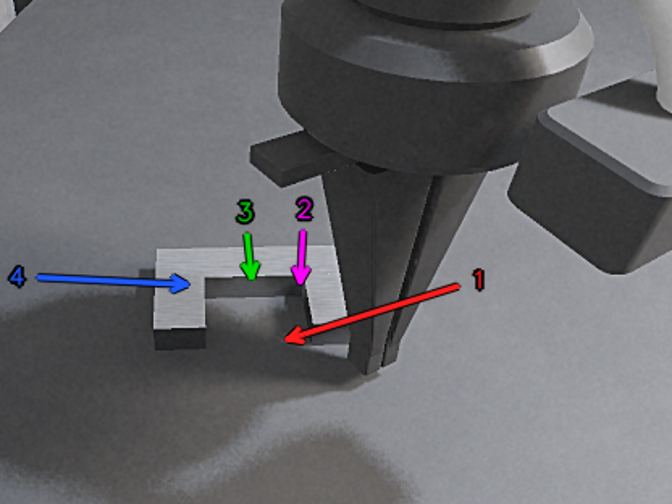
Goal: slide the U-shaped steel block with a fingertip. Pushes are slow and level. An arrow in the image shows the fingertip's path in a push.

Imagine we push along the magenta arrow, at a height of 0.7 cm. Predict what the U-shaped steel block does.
It slides, and turns clockwise by about 25° (seen from above).
